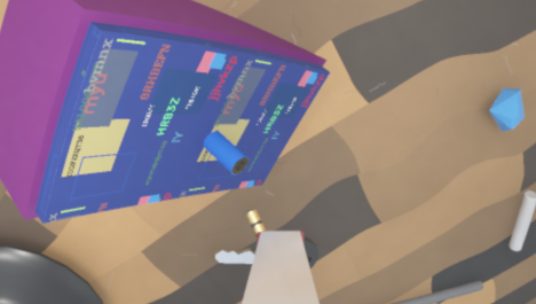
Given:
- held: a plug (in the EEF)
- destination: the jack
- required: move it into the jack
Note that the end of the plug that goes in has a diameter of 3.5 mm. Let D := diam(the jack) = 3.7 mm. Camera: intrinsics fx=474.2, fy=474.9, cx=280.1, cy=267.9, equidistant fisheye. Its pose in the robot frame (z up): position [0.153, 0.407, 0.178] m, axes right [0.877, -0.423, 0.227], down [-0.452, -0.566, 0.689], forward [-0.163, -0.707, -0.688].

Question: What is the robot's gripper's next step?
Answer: Swing the plug's rear end 19° up in the image and 10° closer to the camera, pivoting on its tip. Shift the plug 8.2 mm up in the image and 1.8 mm farther from the camera. Then push it straight in.

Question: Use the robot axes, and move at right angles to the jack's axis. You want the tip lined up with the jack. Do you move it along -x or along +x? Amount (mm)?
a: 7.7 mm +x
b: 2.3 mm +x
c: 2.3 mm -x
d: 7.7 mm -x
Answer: a

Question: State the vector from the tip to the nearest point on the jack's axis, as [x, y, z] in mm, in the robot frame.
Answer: [7.7, -0.3, -3.3]

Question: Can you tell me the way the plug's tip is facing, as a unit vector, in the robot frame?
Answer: [0.01, 0.63, -0.78]

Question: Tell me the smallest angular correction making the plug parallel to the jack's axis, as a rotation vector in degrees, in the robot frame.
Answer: [-9, 15, 12]
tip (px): [250, 211]
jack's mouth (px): [240, 165]
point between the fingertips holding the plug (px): [280, 255]
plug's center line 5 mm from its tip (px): [257, 225]
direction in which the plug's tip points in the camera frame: [-0.44, -0.90, 0.09]
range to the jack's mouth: 15.7 cm
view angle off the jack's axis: 61°
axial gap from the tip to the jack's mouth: 14.8 mm
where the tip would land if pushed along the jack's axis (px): [220, 182]
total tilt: 22°
